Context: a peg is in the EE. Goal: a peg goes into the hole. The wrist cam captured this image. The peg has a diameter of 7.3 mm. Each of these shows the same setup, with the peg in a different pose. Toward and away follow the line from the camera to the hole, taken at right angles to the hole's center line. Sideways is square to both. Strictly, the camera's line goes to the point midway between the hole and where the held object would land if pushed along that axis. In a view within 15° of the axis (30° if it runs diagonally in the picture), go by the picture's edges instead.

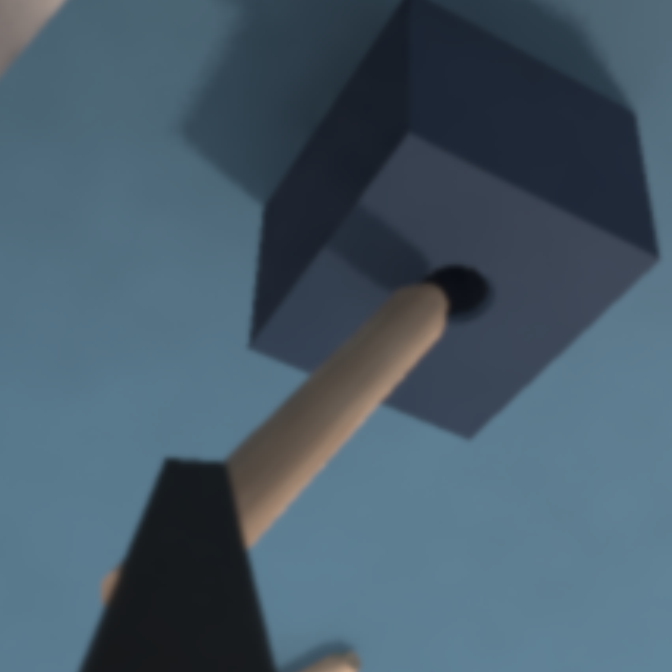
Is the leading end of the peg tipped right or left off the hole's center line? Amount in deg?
21° right
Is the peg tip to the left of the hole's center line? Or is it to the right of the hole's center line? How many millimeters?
3 mm left
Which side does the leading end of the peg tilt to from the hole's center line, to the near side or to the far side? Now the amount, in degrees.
21° to the far side
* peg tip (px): [428, 301]
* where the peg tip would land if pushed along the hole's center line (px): [428, 292]
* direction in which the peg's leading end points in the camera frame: [0.46, -0.52, 0.72]

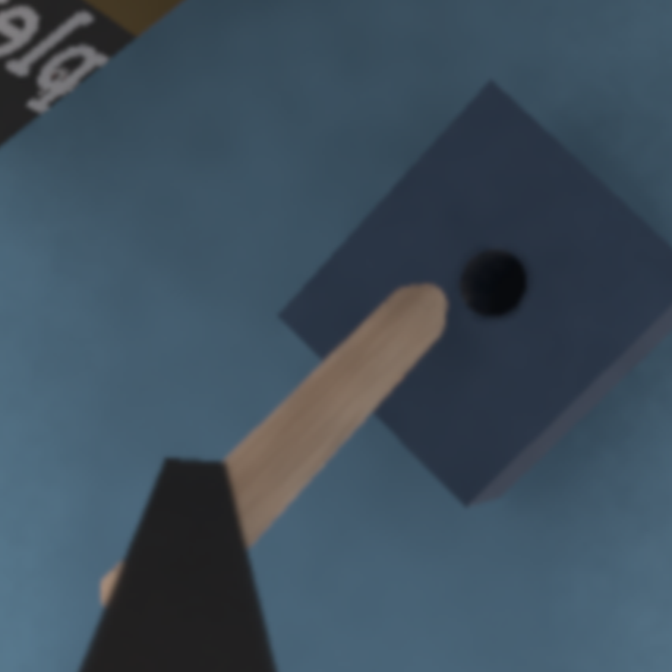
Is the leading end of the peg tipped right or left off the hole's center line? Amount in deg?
11° right
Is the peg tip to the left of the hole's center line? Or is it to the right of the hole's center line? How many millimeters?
7 mm left
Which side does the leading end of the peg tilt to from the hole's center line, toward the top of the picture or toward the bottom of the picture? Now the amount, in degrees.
27° up
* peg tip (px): [428, 301]
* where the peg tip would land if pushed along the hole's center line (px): [433, 303]
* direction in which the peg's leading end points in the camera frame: [0.46, -0.52, 0.72]

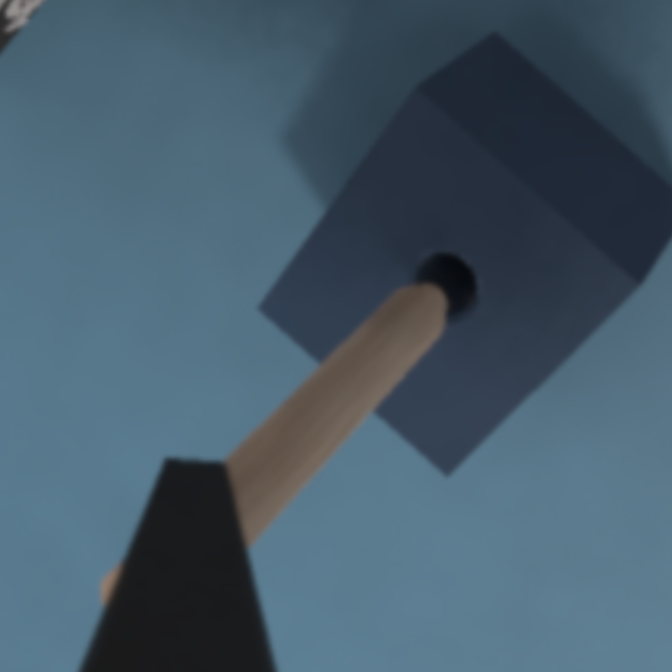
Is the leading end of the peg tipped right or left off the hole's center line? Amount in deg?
0°
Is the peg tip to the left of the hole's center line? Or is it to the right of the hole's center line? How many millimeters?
0 mm
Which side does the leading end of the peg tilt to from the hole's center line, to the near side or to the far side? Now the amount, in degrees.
0°
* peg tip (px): [428, 301]
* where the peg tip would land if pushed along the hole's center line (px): [443, 286]
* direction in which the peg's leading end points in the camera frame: [0.46, -0.52, 0.72]

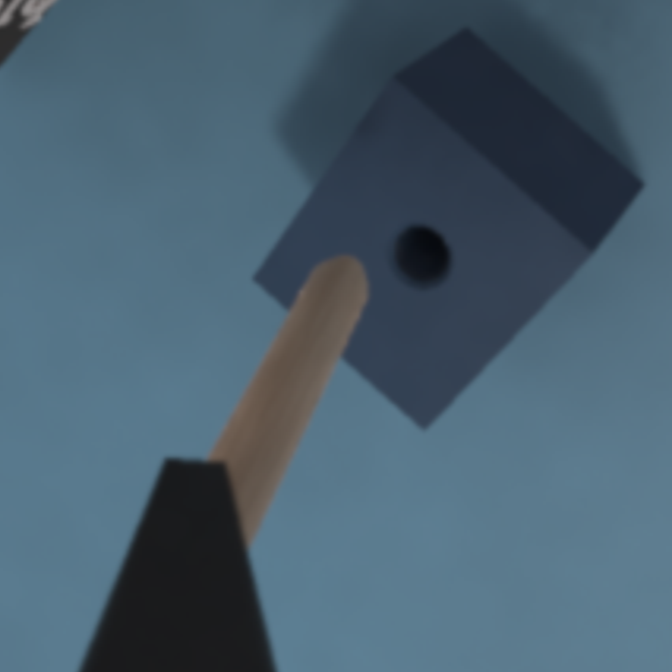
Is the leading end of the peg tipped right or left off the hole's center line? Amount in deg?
12° left
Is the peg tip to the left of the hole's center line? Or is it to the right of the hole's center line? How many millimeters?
1 mm left
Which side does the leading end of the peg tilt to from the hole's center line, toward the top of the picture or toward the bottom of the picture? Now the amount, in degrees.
2° up
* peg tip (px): [346, 272]
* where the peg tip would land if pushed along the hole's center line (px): [412, 213]
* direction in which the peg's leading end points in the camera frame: [0.28, -0.59, 0.76]

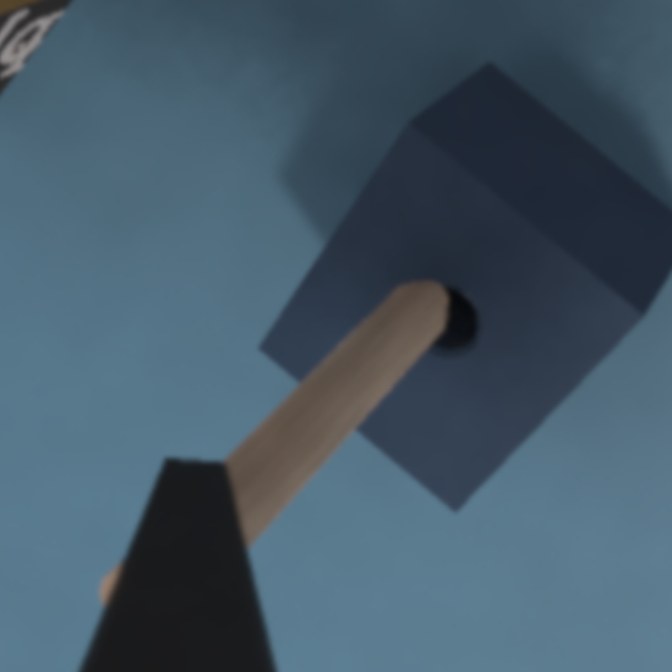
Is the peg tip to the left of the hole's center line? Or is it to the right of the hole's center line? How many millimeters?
3 mm left
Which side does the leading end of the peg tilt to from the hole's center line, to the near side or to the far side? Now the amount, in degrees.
0°
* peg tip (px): [430, 298]
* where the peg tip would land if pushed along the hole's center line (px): [432, 295]
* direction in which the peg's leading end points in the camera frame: [0.47, -0.52, 0.71]

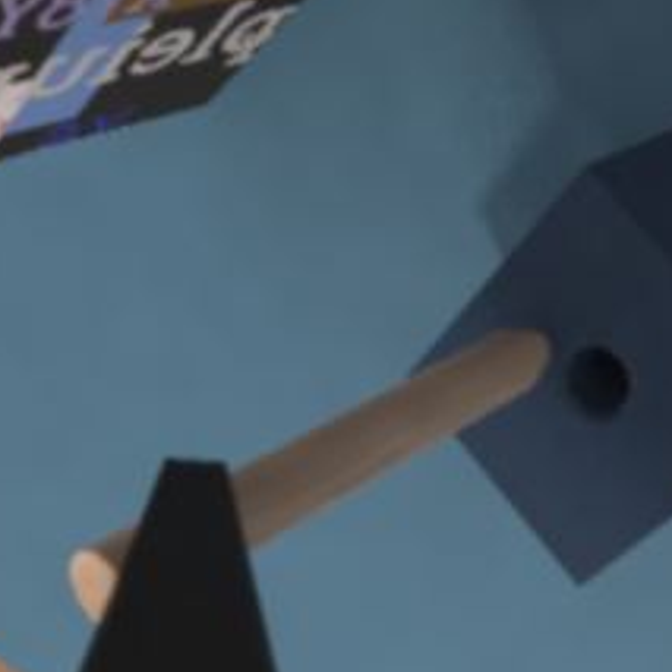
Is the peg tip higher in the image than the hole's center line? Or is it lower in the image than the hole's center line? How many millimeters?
7 mm higher
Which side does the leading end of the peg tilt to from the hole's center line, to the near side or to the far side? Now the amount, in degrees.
1° to the far side
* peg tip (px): [533, 348]
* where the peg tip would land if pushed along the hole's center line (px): [534, 348]
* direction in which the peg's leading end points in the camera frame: [0.69, -0.40, 0.61]

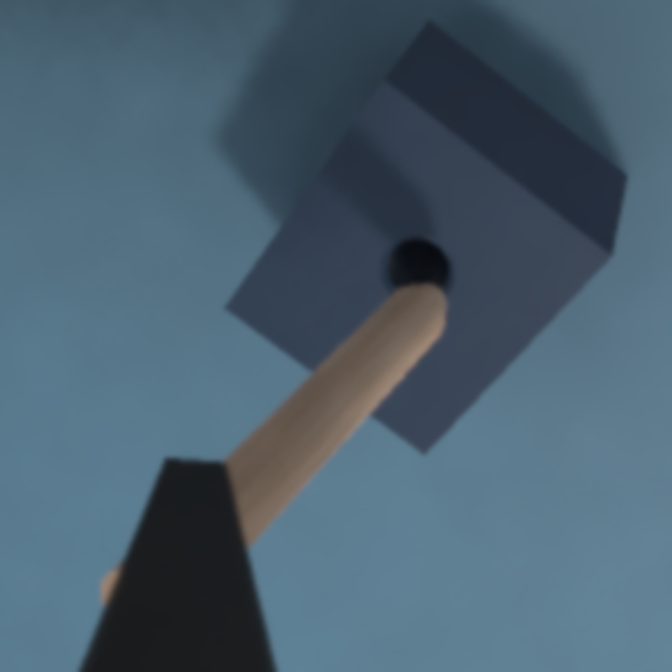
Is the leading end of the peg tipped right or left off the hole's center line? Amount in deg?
10° right
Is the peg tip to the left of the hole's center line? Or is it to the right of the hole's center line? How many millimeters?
3 mm right
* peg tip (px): [428, 301]
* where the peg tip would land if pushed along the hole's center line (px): [442, 270]
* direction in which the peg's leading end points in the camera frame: [0.46, -0.52, 0.72]

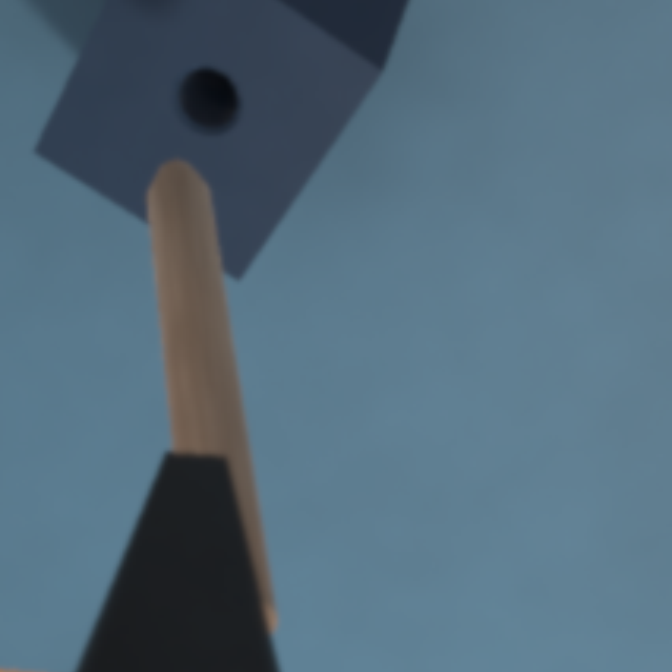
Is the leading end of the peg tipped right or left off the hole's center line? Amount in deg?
20° left
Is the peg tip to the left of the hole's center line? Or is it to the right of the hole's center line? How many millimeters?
1 mm right
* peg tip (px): [175, 176]
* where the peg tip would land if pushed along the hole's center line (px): [224, 91]
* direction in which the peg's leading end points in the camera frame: [-0.12, -0.76, 0.64]
